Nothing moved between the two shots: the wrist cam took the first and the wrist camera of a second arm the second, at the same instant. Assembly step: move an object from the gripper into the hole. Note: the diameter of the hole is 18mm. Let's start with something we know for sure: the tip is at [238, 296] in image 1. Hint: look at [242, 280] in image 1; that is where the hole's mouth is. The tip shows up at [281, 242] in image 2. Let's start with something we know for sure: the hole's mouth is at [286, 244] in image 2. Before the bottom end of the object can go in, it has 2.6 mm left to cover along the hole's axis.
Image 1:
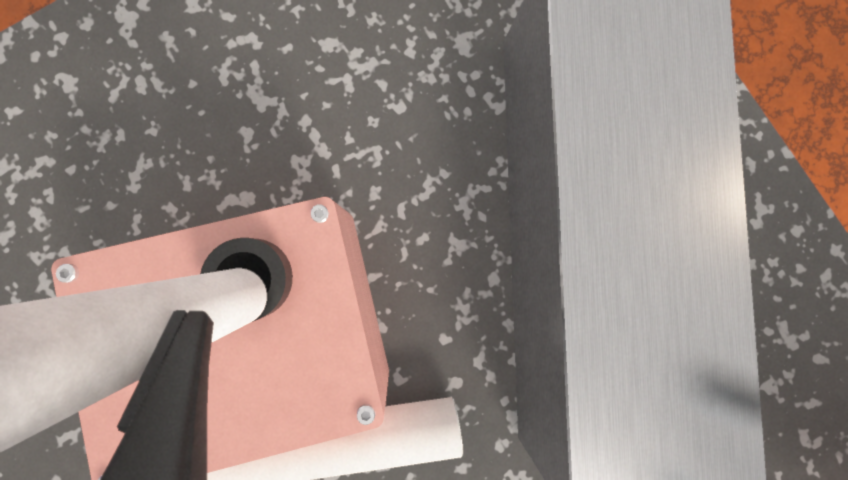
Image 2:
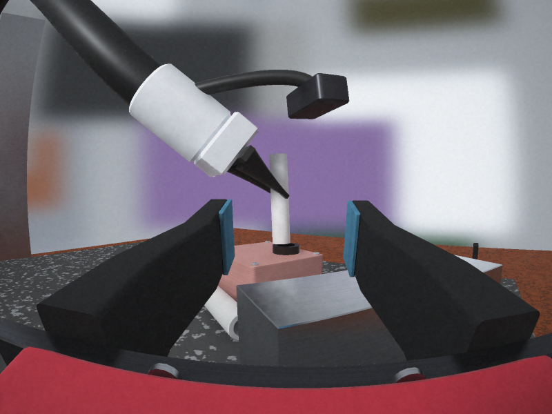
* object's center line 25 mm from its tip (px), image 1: [192, 312]
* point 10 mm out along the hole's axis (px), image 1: [228, 282]
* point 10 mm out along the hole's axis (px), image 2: [286, 235]
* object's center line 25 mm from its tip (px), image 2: [280, 217]
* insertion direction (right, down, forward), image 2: [0.01, 1.00, 0.06]
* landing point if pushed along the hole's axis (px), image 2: [281, 245]
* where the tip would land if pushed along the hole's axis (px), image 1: [241, 295]
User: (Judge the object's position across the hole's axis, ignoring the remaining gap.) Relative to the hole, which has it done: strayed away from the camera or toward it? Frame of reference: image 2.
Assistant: toward
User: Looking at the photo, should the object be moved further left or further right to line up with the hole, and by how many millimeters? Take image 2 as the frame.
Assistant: Further right, 4.7 mm
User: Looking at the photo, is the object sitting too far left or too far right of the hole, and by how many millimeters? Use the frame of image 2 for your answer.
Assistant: Too far left, 4.7 mm
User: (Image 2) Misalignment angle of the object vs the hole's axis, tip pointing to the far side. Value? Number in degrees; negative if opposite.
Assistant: 0
